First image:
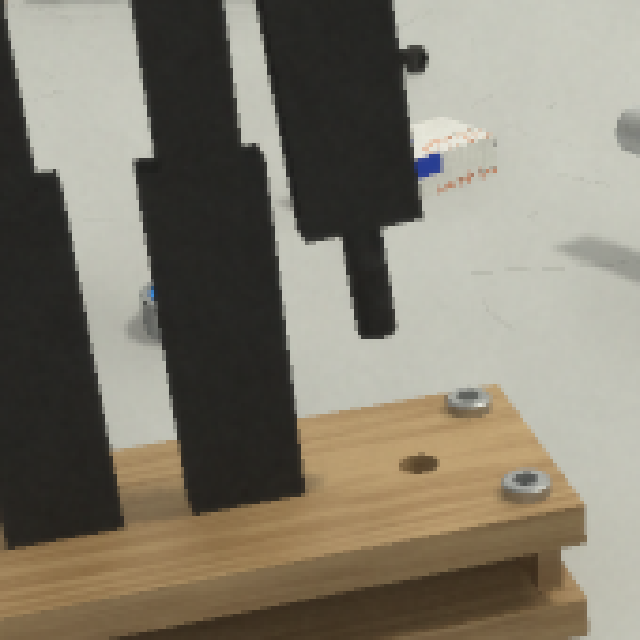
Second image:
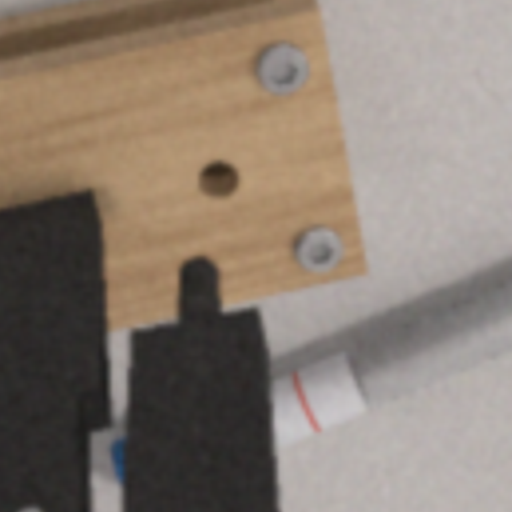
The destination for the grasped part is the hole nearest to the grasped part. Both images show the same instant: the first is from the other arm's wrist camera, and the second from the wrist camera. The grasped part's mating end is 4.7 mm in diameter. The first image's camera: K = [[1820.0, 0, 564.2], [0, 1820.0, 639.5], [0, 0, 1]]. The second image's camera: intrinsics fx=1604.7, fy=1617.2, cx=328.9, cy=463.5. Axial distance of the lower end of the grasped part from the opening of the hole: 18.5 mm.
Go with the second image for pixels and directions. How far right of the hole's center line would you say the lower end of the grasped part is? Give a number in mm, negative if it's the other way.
-3.8

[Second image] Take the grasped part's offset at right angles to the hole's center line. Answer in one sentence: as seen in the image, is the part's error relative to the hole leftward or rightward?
Its error is leftward.

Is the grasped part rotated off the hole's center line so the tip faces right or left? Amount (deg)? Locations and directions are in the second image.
right, 4°

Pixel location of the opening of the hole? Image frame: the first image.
(419, 463)

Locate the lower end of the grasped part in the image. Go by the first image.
(377, 331)

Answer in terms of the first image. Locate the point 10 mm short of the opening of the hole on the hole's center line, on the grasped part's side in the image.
(413, 389)

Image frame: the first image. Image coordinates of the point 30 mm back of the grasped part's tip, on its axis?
(335, 72)

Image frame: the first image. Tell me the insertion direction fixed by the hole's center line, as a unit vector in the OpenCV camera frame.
[0.03, 0.83, 0.56]

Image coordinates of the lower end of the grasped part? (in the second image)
(199, 273)

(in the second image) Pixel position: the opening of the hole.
(218, 180)

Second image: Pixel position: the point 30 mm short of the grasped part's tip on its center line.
(201, 436)

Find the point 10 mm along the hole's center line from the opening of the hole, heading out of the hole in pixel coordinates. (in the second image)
(225, 221)

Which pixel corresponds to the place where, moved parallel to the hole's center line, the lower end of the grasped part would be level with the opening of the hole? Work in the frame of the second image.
(187, 193)

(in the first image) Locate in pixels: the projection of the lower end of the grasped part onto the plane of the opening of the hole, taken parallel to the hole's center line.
(390, 472)
